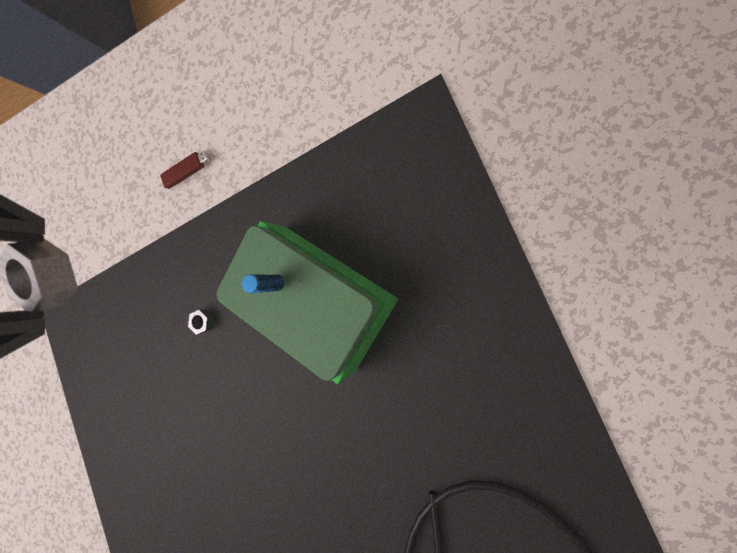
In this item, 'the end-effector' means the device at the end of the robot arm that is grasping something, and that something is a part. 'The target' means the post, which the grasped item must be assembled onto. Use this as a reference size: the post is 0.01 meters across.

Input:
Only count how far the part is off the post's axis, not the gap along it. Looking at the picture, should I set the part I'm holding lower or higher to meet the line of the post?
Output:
lower

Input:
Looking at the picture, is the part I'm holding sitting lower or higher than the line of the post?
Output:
higher

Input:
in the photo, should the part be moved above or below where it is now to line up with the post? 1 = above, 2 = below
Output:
2

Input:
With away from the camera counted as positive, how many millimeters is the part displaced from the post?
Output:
-2.4 mm

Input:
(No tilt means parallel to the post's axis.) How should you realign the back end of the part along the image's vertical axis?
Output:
Tilt it up

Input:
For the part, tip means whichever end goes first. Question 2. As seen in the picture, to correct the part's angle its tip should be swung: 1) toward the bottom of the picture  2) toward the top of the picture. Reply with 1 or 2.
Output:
1

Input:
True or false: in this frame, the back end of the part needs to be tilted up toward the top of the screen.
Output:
True

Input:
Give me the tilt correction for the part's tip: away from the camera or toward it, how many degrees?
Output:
Away from the camera, 6.0°

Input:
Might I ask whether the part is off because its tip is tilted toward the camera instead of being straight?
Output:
Yes
